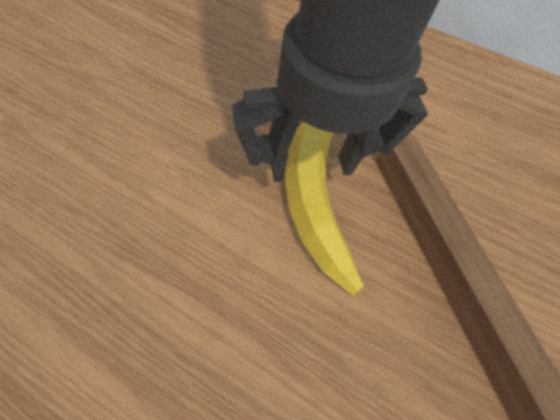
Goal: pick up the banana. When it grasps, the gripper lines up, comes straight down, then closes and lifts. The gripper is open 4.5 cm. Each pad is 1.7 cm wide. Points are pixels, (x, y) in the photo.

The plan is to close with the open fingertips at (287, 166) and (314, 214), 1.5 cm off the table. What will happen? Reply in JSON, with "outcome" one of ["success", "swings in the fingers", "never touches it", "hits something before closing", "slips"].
{"outcome": "hits something before closing"}
